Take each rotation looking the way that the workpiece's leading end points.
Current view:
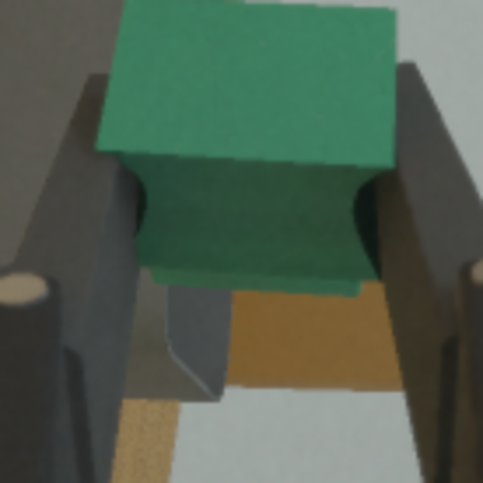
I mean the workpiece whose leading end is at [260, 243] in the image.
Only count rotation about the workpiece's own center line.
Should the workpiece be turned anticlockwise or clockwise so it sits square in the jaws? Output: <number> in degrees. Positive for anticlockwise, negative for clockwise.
7

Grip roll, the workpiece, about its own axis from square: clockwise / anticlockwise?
Clockwise
